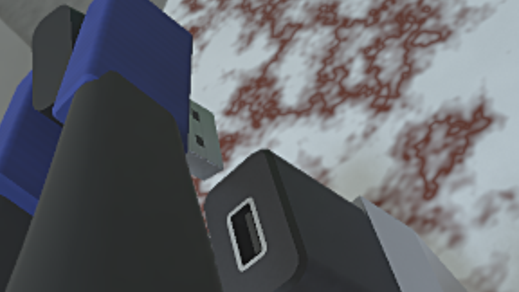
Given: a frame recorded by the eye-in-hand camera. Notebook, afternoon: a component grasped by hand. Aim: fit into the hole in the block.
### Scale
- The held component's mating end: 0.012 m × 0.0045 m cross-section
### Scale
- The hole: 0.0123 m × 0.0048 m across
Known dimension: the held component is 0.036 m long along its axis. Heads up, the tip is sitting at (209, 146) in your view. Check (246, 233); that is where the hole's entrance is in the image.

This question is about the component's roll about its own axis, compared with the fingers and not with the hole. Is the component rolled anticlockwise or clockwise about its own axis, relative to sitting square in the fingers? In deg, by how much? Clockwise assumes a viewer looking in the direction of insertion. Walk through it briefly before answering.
Across its tip, its midline runs from (199, 152) to (219, 140)
Square in the fingers, that would run from (199, 154) to (219, 138)
So it's rolled about 11° clockwise
Answer: Clockwise, 11 deg
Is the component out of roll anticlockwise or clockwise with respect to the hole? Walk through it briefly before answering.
Across its tip, its midline runs from (199, 152) to (219, 140)
Matched to the hole, that would run from (199, 154) to (219, 138)
So it's rolled about 11° clockwise
Answer: Clockwise
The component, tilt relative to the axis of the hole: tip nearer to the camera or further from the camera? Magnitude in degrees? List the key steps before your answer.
Tip at (209, 146)
30 mm back along its center line: (79, 72)
If it were straight, that would be at (70, 56)
The difference has a component of 13.7 px nearer to the camera
At about 2.46 px/mm, that's 13.7 / 2.46 = 5.6 mm
Its tail end leans asin(5.6 / 30) = 11° that way, so its tip points further from the camera
Answer: Further, 11 deg
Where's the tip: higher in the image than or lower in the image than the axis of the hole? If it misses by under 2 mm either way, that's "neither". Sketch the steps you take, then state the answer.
Tip at (209, 146), hole at (246, 233)
Gap along the axis ≈ 13.6 mm
Pushed straight in, it lands at (264, 181)
Its miss has a component of 54.3 px toward the top of the picture
Scale that way ≈ 5.71 px/mm
Offset = 54.3 / 5.71 = 9.5 mm
Answer: Higher
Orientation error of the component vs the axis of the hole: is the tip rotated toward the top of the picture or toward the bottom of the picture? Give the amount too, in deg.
Up, 3 deg
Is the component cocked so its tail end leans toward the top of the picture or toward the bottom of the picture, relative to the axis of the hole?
Down
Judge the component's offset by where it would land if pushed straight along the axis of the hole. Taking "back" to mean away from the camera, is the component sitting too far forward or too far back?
too far back
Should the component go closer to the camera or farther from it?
Closer
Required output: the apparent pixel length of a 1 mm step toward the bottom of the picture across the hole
5.8
